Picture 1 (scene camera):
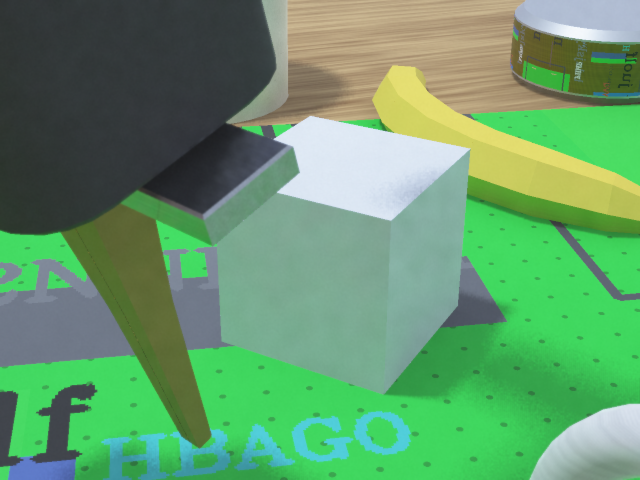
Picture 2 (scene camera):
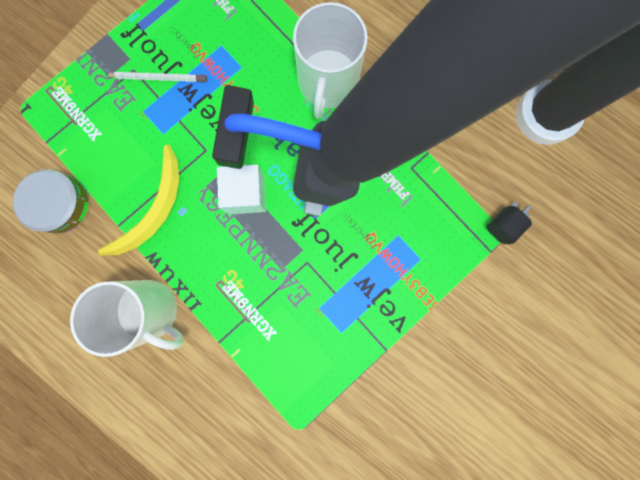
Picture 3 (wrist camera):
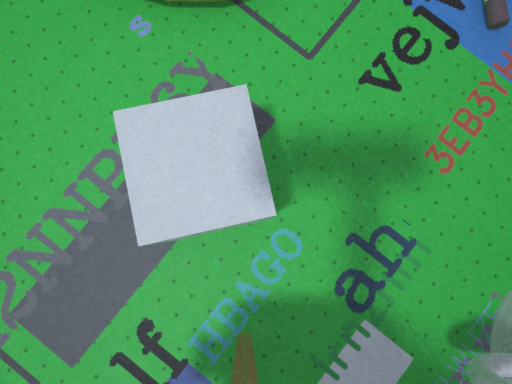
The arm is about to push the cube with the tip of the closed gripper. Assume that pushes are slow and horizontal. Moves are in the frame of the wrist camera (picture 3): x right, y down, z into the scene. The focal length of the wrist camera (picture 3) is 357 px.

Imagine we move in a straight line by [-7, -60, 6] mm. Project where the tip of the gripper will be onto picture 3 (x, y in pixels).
[230, 210]

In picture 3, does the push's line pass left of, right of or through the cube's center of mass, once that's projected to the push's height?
Right of it

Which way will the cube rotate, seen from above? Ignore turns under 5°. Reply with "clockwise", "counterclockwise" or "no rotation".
counterclockwise

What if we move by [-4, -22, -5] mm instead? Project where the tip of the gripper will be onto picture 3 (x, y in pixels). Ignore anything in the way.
[235, 293]

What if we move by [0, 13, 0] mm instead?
[244, 364]

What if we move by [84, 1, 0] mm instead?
[422, 338]

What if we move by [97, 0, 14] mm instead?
[433, 325]

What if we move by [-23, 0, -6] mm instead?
[193, 341]

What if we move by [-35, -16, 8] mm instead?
[175, 296]
